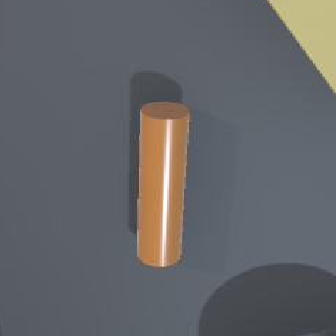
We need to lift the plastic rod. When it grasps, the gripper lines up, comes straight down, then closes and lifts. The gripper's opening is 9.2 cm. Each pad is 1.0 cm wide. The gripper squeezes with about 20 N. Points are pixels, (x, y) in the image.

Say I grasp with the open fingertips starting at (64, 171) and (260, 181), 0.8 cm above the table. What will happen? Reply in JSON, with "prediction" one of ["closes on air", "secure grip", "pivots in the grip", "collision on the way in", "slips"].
{"prediction": "secure grip"}
